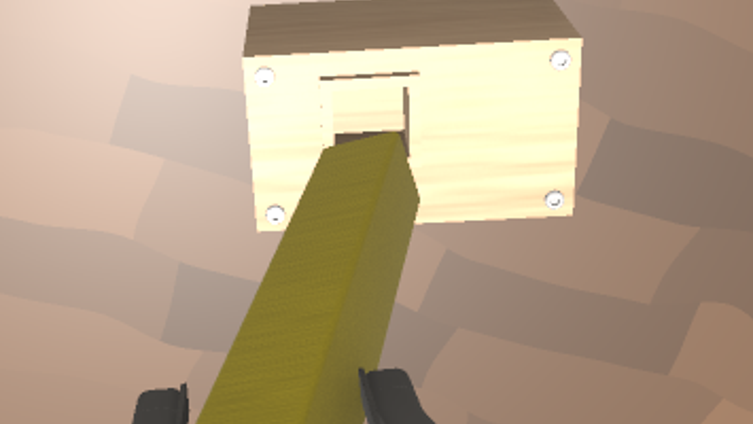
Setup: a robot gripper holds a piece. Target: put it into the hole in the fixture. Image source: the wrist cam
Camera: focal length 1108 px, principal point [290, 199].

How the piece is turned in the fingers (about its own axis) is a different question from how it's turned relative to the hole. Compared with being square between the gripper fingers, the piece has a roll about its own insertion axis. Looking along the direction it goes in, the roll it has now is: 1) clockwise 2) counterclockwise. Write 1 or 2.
2
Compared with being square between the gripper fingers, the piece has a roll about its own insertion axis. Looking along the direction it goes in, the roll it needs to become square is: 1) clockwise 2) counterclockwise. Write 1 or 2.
1
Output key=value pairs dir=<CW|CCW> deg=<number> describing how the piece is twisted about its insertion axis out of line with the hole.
dir=CCW deg=16
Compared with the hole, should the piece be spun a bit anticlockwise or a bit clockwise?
clockwise
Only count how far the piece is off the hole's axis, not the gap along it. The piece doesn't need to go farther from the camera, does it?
No, it doesn't.
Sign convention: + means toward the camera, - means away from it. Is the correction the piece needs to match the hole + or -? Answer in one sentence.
The correction is +.
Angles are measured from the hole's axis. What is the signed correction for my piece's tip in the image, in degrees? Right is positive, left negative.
-12°
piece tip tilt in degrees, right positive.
12
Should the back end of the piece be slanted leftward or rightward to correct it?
It should be slanted rightward.
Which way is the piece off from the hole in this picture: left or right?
left
